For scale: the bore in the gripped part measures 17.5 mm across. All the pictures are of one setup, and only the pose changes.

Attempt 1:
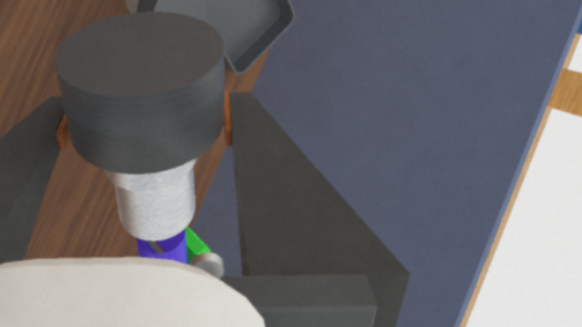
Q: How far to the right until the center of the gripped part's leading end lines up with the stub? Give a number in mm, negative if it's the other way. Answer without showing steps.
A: +0.3

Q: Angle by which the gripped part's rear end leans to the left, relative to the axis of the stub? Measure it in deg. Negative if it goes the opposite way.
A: 0.0
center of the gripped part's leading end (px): [157, 207]
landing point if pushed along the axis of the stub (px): [160, 238]

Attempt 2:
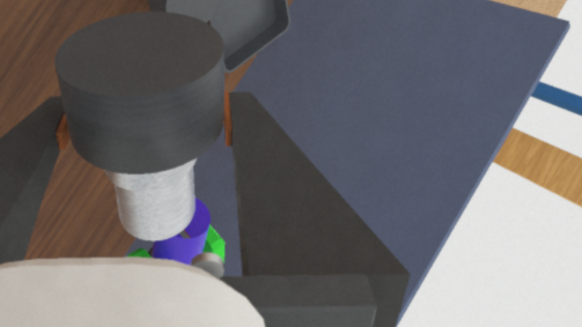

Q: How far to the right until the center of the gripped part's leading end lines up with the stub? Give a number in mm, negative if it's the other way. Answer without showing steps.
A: +9.6

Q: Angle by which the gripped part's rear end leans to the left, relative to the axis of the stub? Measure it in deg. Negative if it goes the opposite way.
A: +11.4
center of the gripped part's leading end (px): [157, 207]
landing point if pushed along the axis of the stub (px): [156, 213]

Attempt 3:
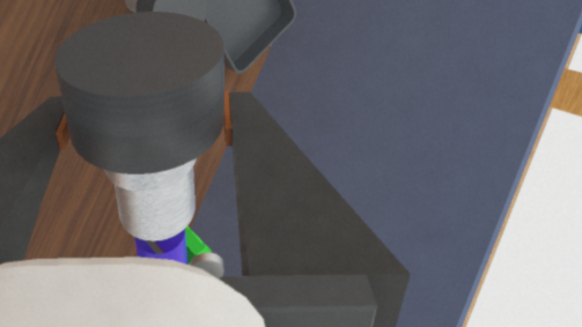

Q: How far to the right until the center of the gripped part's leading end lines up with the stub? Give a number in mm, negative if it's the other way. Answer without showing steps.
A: 0.0

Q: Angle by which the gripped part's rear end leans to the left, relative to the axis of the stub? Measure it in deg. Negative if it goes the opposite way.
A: 0.0
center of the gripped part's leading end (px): [157, 207]
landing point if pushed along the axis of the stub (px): [159, 231]

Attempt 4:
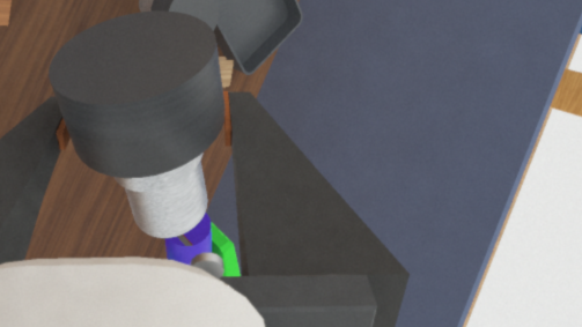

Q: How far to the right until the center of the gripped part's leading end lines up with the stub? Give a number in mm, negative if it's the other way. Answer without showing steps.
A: +5.4

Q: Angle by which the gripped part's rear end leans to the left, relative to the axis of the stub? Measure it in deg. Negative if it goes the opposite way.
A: +6.0
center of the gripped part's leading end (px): [170, 204]
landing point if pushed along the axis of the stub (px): [173, 242]

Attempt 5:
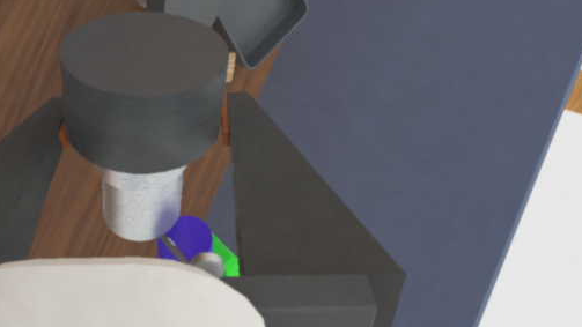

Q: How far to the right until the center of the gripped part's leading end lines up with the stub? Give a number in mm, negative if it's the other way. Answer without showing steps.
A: +12.6

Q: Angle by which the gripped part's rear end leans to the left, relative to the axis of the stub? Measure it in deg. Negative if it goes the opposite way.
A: -6.2
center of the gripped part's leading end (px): [142, 208]
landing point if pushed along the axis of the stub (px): [142, 212]

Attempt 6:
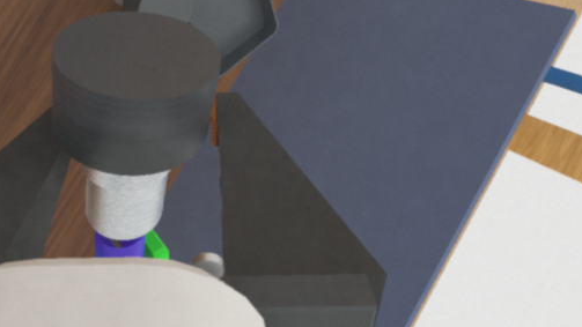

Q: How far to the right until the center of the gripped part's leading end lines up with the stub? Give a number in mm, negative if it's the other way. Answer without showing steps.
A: -0.9

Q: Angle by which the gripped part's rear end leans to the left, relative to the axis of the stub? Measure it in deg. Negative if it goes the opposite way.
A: -1.8
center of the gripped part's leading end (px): [124, 206]
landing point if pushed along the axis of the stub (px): [123, 228]

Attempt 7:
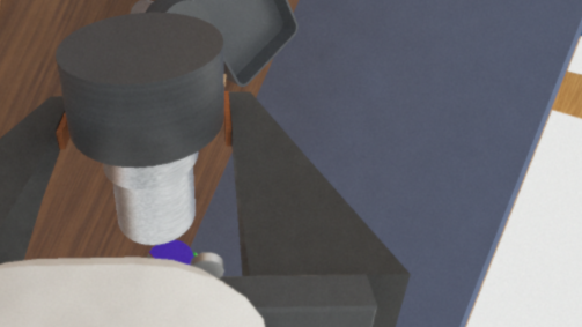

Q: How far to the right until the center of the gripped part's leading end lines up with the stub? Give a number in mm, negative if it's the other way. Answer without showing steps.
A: +2.8

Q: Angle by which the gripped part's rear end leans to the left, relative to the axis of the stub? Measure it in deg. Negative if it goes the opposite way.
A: -0.5
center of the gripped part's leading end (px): [156, 212]
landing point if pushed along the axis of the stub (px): [162, 265]
